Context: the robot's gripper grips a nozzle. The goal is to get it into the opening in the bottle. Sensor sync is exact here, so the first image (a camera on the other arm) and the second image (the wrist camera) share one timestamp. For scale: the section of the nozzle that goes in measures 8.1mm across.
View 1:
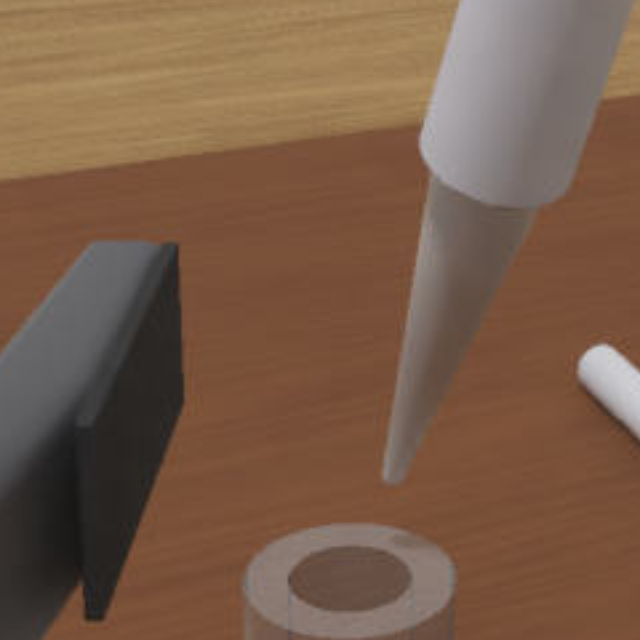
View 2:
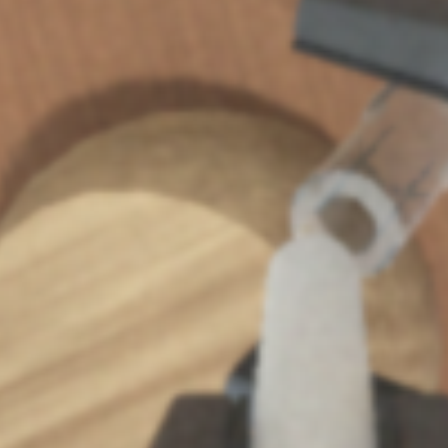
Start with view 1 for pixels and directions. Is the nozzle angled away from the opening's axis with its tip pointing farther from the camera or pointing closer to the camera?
farther
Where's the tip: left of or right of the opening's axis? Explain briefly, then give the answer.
Tip at (392, 476), opening at (350, 578)
Gap along the axis ≈ 6.9 mm
Pushed straight in, it lands at (392, 559)
Its miss has a component of 42.1 px right
Scale that way ≈ 13.38 px/mm
Offset = 42.1 / 13.38 = 3.1 mm
Final answer: right
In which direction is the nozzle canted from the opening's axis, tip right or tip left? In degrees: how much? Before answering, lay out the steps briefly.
Tip at (392, 476)
30 mm back along its center line: (494, 163)
If it were straight, that would be at (393, 93)
The difference has a component of 96.3 px right
At about 14.63 px/mm, that's 96.3 / 14.63 = 6.6 mm
Its back end leans asin(6.6 / 30) = 13° that way, so its tip points left
Final answer: 13 deg left
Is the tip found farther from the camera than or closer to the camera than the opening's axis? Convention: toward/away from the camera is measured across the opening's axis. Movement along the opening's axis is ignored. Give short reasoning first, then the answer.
View 1: tip at (392, 476), opening at (350, 578)
View 2: tip at (313, 219), opening at (344, 225)
Let g be the gap along the axis, d the offset away from view 1's camera, and s the offset to the right in view 1
s ≈ 3.1 mm
In view 1 it looks 7.2 mm out along the axis: 0.85 g + 0.52 d - 0.01 s = 7.2
In view 2 it looks -3.7 mm across the axis (right is positive): -0.89 d - 0.46 s = -3.7
Solving: g = 6.9 mm, d = 2.6 mm
Final answer: farther
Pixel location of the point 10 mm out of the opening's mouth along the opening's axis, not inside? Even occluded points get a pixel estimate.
(349, 456)
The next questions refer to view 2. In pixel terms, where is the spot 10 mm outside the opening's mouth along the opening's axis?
(320, 254)
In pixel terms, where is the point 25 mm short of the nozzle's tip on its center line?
(313, 267)
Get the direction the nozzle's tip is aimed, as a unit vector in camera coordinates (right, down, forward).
[0.00, -0.23, 0.97]
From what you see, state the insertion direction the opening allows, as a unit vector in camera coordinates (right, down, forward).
[0.33, -0.37, 0.87]
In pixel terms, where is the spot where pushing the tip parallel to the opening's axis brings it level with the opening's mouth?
(330, 200)
